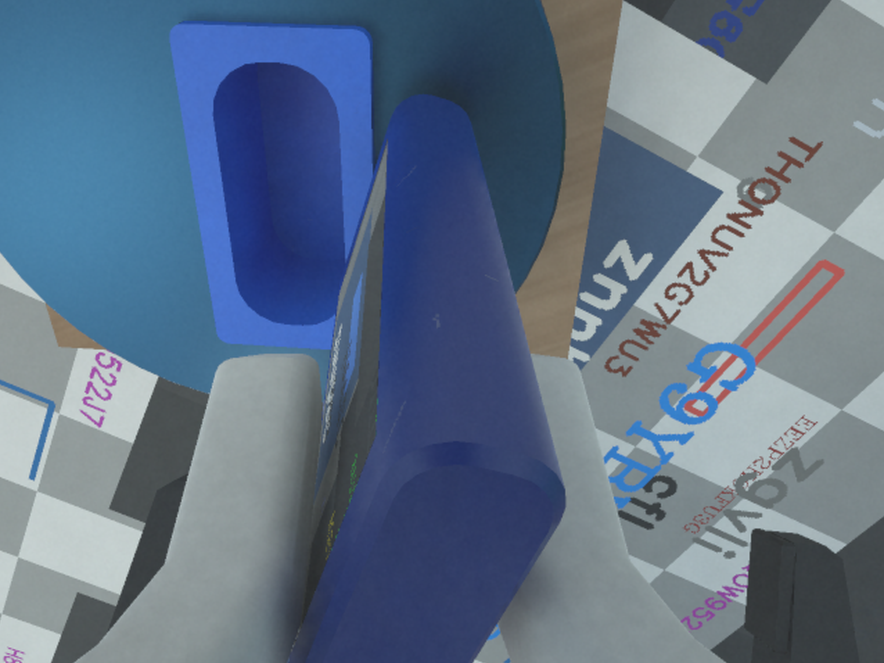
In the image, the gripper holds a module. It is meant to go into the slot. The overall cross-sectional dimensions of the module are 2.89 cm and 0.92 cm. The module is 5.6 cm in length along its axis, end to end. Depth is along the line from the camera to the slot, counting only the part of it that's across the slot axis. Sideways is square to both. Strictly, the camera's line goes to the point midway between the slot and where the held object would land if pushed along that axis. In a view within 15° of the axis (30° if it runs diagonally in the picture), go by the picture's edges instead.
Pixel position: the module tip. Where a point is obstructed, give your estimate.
[401, 213]

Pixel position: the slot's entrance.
[283, 207]

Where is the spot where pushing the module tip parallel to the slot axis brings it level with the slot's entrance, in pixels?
[403, 205]

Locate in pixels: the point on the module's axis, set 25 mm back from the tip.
[402, 331]

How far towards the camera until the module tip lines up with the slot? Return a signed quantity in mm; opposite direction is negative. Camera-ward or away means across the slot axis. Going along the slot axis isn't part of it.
-6.7

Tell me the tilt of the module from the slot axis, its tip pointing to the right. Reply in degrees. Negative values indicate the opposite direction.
-5.7

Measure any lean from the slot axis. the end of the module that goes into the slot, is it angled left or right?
left

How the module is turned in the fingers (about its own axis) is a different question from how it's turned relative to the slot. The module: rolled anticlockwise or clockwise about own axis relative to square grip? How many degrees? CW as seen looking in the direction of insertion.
17.3° clockwise

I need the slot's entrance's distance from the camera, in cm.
9.3 cm

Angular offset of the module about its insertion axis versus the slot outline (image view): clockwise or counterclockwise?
clockwise

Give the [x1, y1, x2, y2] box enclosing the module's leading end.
[346, 99, 462, 310]

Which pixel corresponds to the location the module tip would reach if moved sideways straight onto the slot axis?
[279, 215]

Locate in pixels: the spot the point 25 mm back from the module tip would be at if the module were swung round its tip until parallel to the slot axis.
[372, 329]
